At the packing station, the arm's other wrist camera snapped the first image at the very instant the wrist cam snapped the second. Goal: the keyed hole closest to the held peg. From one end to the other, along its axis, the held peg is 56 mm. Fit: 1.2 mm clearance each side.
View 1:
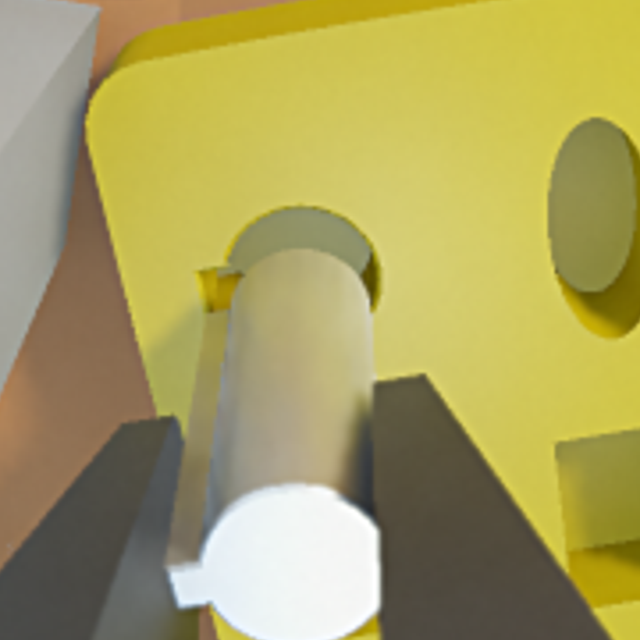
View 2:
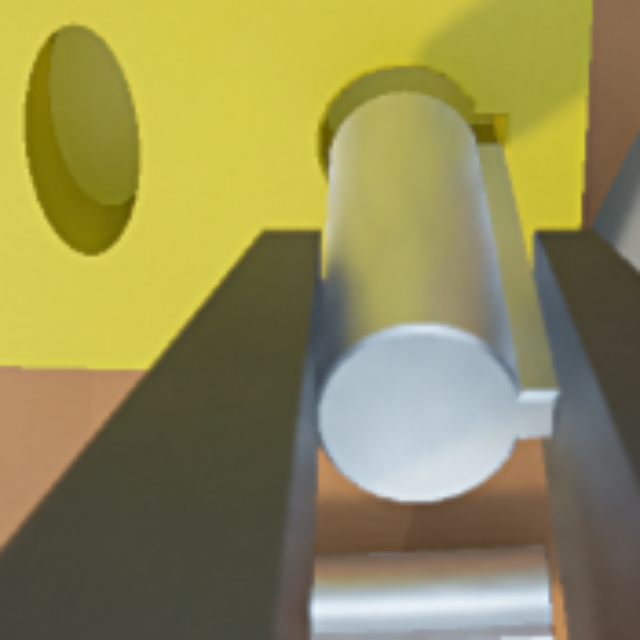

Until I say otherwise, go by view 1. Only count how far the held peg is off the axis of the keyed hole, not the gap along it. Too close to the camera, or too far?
Too far.
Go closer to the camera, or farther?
Closer.
